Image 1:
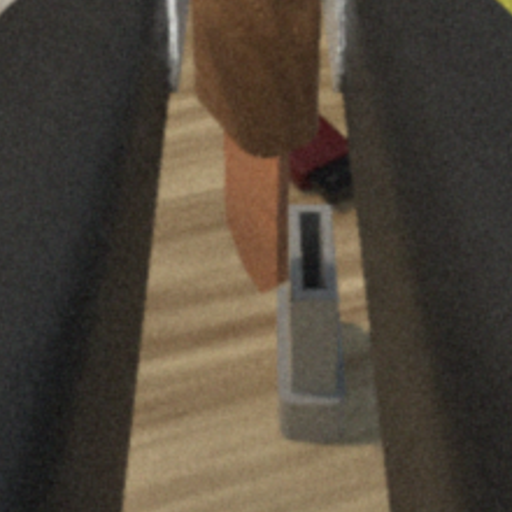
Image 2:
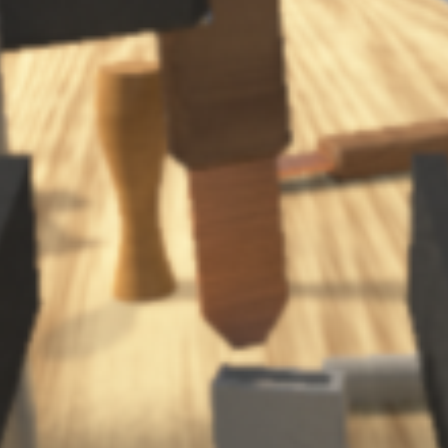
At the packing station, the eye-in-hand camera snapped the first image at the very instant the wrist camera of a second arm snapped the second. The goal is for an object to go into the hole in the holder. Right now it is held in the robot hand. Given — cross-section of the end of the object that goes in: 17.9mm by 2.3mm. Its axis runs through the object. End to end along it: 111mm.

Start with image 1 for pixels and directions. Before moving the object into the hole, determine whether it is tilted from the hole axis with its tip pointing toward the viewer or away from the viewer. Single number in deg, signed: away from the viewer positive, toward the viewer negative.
2

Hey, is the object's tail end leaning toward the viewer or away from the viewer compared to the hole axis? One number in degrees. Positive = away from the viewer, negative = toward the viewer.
-2

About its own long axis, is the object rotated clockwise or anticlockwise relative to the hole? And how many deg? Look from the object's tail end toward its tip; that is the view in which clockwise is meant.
Anticlockwise, 32°

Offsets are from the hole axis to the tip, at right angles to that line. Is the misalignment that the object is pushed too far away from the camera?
No

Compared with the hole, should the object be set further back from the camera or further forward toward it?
Further back

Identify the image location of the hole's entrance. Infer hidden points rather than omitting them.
(312, 248)

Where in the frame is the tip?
(255, 280)

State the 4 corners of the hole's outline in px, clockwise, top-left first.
(298, 211), (320, 211), (326, 290), (302, 290)

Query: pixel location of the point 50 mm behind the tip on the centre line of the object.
(254, 59)

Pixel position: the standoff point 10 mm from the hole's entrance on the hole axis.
(313, 208)

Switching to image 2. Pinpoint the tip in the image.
(248, 347)

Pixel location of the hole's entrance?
(277, 376)

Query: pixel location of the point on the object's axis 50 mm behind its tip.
(225, 96)

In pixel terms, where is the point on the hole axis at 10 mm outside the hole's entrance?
(275, 324)

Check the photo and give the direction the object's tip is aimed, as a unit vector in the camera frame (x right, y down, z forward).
[0.09, 0.99, 0.11]

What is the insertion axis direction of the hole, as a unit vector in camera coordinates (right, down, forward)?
[0.05, 0.99, 0.12]

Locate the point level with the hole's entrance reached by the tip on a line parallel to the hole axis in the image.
(248, 348)

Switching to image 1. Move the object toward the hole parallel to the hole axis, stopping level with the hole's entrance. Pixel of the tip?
(255, 281)

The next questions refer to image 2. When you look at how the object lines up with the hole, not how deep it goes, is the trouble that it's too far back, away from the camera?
Yes

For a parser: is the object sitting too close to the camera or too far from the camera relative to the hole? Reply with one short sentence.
It is too far from the camera.
